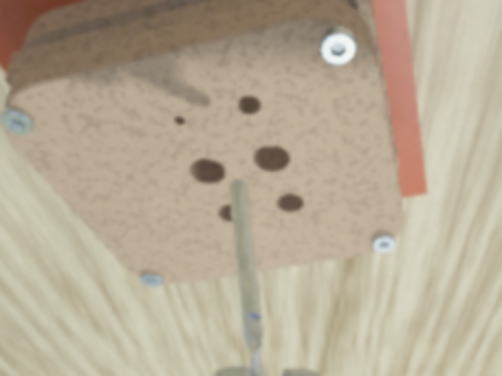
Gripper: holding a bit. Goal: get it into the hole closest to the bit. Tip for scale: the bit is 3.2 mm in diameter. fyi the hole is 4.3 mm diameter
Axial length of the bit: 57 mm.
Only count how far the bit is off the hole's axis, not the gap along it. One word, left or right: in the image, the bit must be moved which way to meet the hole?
right
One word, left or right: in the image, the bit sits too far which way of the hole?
left
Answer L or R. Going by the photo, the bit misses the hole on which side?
L
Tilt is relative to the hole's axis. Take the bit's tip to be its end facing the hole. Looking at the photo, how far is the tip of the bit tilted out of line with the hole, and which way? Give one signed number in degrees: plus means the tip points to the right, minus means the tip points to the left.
-8°
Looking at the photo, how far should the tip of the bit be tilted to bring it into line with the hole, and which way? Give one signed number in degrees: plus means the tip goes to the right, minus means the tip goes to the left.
8°
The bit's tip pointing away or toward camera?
toward
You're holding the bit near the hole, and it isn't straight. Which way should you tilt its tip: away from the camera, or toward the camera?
away
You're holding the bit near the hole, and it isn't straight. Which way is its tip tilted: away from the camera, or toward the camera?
toward
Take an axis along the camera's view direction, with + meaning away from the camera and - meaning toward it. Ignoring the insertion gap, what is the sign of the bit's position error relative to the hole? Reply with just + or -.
+
